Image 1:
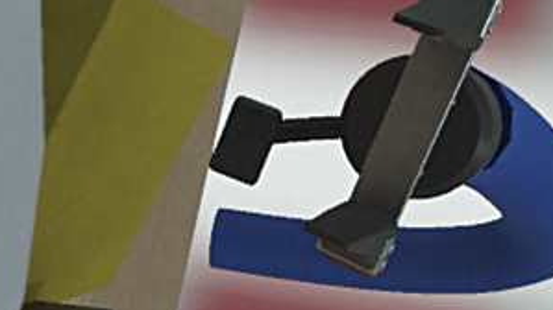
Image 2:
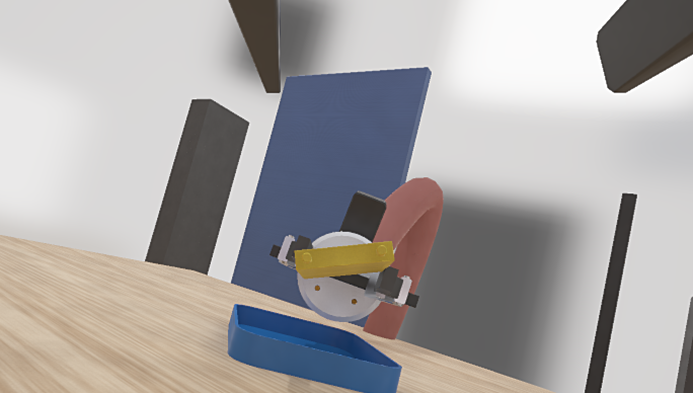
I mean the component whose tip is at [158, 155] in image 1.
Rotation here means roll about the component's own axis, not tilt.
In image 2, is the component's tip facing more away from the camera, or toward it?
toward
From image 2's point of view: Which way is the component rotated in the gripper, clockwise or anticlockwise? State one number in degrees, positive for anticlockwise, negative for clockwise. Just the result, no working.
25
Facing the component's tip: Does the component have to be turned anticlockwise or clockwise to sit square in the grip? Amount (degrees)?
clockwise, 25°
